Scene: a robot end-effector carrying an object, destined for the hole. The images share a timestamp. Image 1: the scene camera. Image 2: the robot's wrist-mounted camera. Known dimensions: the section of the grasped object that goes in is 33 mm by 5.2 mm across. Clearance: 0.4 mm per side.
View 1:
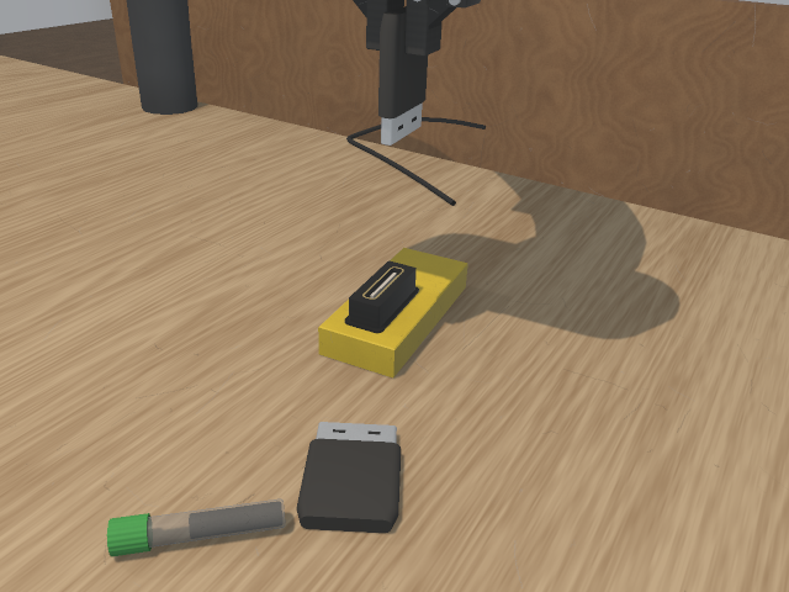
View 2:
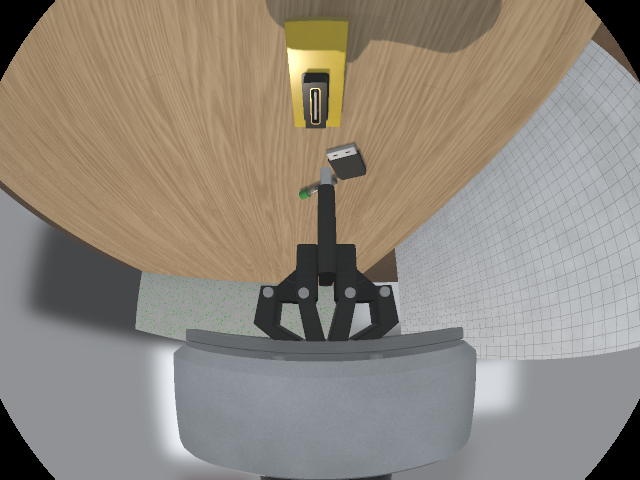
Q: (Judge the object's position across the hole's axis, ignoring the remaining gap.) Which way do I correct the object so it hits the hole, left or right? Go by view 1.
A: left
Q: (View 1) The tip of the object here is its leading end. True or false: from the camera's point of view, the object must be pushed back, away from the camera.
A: True
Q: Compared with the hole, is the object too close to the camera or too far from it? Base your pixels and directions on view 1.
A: Too close
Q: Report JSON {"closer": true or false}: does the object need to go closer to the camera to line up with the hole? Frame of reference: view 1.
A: {"closer": false}
